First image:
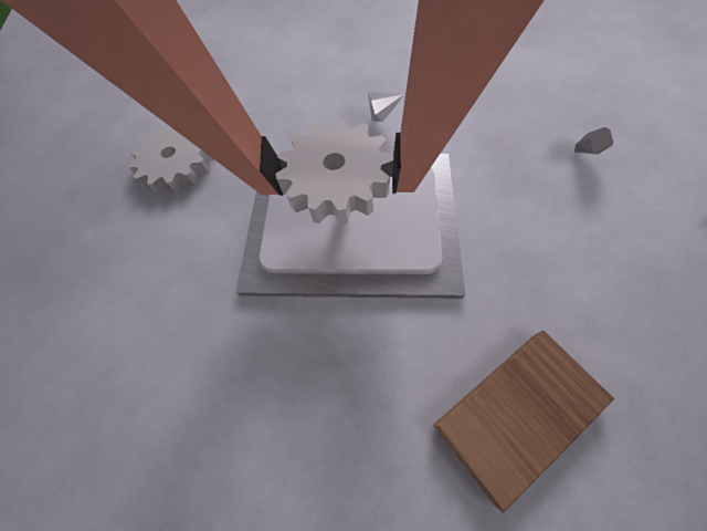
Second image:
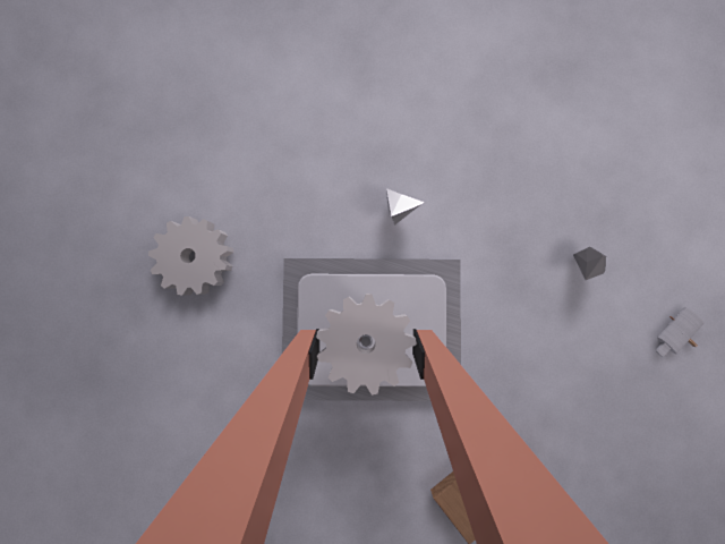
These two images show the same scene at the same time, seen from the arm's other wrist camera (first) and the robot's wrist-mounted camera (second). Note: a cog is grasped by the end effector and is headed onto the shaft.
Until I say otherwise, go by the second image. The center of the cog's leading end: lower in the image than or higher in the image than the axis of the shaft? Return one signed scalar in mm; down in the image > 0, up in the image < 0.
-0.9
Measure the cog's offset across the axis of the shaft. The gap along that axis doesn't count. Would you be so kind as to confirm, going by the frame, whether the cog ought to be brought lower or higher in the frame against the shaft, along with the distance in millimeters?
Lower, 0.9 mm
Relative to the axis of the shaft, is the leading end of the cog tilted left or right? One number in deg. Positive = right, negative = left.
0
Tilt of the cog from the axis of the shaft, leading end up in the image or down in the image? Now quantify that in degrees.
0°
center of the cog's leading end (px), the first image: (336, 177)
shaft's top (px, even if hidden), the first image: (337, 185)
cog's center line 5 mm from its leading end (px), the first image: (335, 168)
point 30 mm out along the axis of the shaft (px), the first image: (327, 122)
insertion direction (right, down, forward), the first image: [0.06, 0.42, 0.90]
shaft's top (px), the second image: (365, 341)
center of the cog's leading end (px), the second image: (365, 340)
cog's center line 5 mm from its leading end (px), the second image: (365, 342)
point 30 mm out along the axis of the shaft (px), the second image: (366, 354)
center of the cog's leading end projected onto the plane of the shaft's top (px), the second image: (365, 339)
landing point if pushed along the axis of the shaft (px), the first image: (337, 183)
